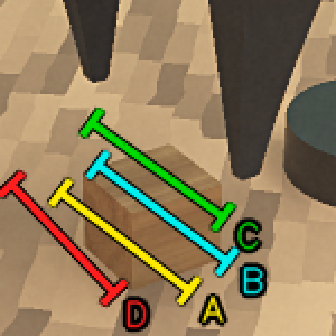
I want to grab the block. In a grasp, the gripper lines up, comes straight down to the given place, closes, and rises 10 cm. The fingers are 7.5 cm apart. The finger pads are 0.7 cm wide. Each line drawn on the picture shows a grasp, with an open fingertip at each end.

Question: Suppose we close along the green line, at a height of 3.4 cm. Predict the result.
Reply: The fingers miss it, and close on air.
